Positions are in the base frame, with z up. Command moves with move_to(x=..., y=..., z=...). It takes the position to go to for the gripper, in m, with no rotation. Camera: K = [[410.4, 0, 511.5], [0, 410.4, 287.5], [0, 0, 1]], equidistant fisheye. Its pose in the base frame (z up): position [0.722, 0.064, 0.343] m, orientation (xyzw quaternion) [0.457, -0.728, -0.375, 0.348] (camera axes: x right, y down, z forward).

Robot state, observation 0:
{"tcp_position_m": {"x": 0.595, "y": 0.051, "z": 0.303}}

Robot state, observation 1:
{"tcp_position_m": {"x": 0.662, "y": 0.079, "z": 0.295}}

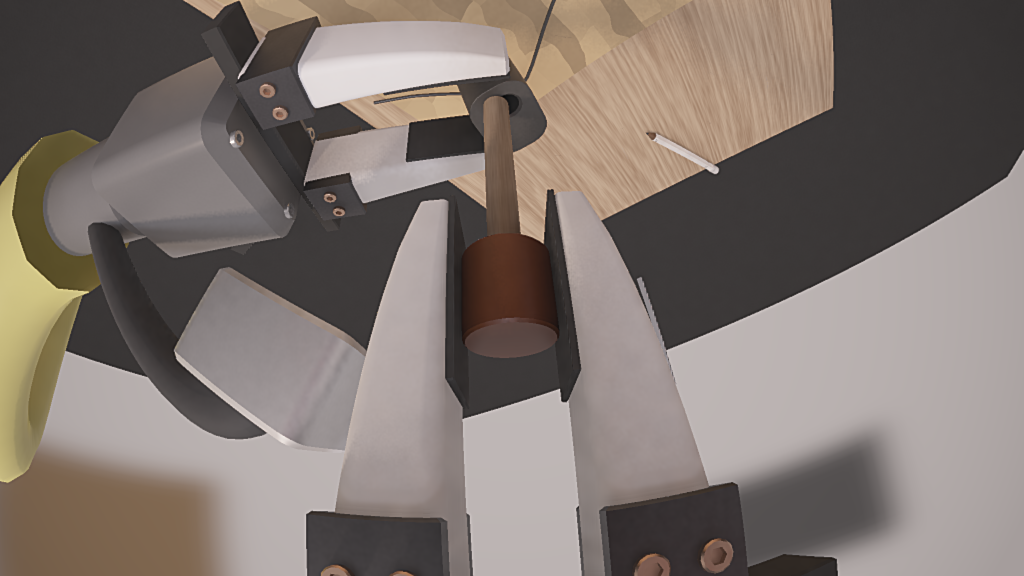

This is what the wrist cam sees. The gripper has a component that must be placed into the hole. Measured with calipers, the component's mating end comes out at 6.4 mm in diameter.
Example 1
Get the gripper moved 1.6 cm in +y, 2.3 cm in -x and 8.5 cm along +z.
move_to(x=0.639, y=0.095, z=0.380)
